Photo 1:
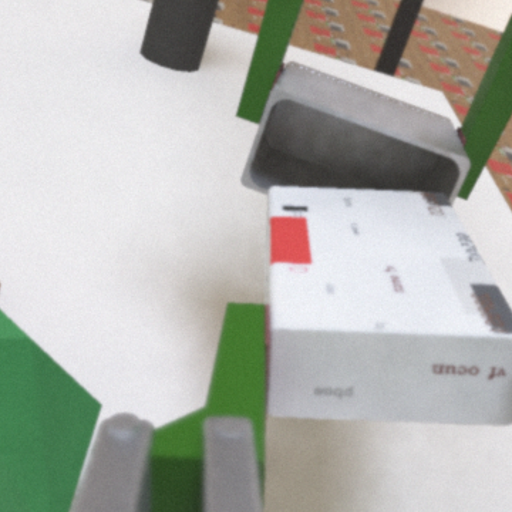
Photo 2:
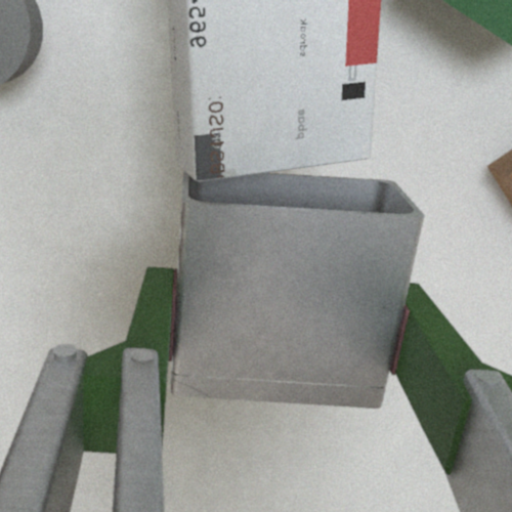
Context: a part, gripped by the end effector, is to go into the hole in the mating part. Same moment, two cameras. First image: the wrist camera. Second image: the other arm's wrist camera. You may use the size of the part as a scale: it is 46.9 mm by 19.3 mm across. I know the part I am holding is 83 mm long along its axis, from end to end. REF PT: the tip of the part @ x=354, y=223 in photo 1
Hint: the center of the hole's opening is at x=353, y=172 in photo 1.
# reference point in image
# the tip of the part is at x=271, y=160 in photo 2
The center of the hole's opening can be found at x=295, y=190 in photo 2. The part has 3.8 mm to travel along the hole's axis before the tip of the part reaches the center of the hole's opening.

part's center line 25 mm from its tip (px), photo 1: x=363, y=259
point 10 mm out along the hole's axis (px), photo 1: x=352, y=182
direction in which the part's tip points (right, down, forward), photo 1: [0.02, -0.40, 0.91]
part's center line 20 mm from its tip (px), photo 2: x=272, y=81
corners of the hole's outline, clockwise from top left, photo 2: x=189, y=169, x=389, y=181, x=418, y=215, x=187, y=201
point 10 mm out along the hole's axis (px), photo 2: x=301, y=150
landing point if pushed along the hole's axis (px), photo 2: x=270, y=174
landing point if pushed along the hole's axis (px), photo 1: x=354, y=219

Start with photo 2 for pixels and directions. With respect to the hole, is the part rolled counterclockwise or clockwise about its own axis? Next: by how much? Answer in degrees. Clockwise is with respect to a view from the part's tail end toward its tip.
17° counterclockwise

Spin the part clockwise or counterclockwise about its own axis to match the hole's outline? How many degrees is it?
17° clockwise

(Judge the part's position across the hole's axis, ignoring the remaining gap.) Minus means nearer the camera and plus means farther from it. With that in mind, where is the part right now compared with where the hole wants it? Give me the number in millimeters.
+11 mm

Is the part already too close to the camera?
No

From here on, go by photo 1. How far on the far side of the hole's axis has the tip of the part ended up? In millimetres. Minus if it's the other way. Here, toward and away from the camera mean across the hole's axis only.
13

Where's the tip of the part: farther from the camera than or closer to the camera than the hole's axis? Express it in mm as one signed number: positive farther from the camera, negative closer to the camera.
13
